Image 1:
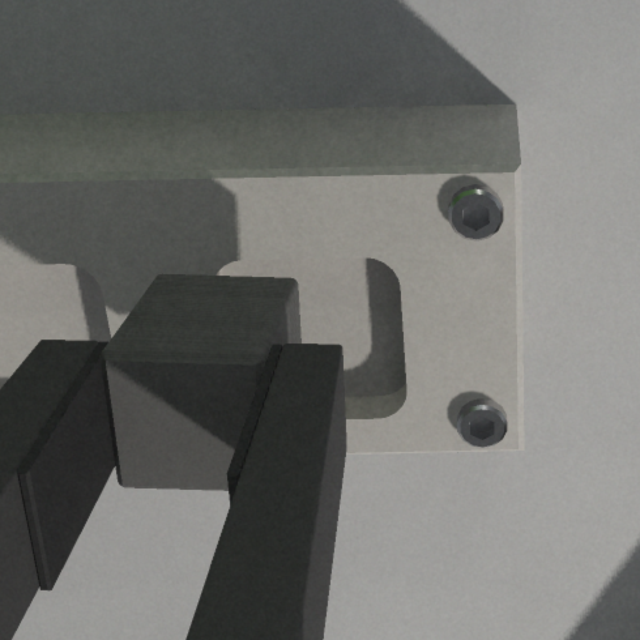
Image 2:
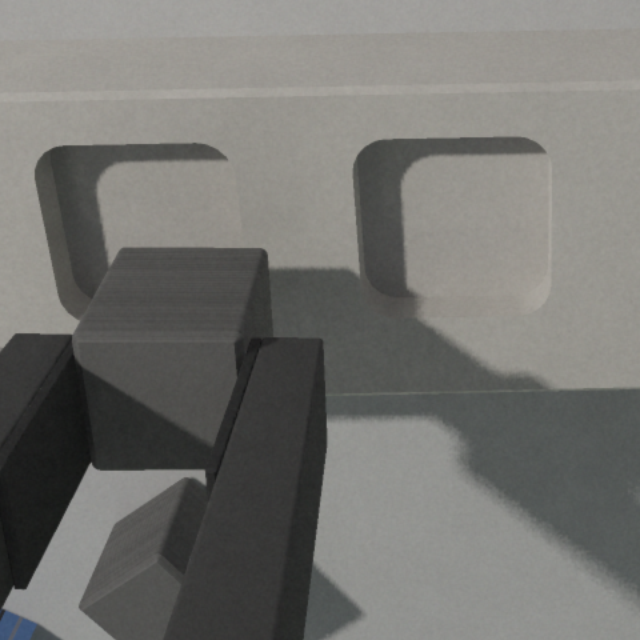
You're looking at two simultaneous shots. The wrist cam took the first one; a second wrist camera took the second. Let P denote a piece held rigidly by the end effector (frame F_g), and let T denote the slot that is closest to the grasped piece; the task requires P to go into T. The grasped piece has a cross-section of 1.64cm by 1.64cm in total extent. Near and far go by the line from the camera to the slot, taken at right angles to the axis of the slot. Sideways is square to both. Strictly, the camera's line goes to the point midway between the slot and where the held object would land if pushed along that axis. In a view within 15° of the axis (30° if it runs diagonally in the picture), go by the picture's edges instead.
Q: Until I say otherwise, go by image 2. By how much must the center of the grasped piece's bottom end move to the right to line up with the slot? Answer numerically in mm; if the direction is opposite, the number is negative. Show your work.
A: Leading end at (200, 309), slot at (144, 237)
Gap along the axis ≈ 8.4 mm
Pushed straight in, it lands at (214, 277)
Its miss has a component of 80.9 px to the right
Scale that way ≈ 8.62 px/mm
Offset = 80.9 / 8.62 = 9.4 mm
Answer: -9.4

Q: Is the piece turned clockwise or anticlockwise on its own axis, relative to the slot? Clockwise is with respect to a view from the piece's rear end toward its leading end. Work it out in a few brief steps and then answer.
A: Across its leading end, its midline runs from (134, 309) to (265, 309)
Matched to the slot, that would run from (135, 311) to (265, 307)
So it's rolled about 2° clockwise
Answer: clockwise

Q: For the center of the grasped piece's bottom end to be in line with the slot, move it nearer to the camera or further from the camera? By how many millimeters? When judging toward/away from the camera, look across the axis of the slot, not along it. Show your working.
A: Image 2: leading end at (200, 309), slot at (144, 237)
Image 1: leading end at (233, 336), slot at (312, 342)
Let g be the gap along the axis, d the offset away from image 2's camera, and s the offset to the right in image 2
s ≈ 9.4 mm
In image 2 it looks 3.9 mm out along the axis: 0.47 g + 0.88 d - 0.06 s = 3.9
In image 1 it looks 1.8 mm out along the axis: 0.49 g - 0.85 d - 0.2 s = 1.8
Solving: g = 8.5 mm, d = 0.6 mm
Answer: 0.6 mm nearer

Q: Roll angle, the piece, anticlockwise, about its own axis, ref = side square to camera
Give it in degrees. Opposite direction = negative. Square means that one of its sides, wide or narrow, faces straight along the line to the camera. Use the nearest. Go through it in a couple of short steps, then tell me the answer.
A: Across its leading end, its midline runs from (134, 309) to (265, 309)
Square to the camera, that would run from (137, 287) to (262, 330)
So it's rolled about 22° anticlockwise
Answer: 22

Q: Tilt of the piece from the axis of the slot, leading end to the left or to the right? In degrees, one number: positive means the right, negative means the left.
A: -2

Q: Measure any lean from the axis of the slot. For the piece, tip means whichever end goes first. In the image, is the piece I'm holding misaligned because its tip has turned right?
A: No
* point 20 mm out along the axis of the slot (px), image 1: (287, 428)
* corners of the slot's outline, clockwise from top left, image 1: (208, 260), (398, 256), (408, 418), (231, 422)
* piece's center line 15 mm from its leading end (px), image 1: (200, 400)
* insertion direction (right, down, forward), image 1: [-0.02, -0.44, 0.90]
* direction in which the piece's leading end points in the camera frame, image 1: [0.01, -0.42, 0.91]
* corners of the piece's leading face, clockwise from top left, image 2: (127, 250), (261, 251), (269, 364), (142, 364)
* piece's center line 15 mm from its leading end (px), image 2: (174, 378)
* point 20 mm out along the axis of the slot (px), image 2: (96, 314)
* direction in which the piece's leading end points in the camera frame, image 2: [-0.05, -0.46, 0.88]
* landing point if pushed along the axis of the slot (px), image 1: (246, 304)

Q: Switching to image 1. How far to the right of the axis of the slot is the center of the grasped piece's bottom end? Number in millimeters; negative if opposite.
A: -9.2

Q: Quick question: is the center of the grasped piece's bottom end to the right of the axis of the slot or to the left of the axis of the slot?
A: left
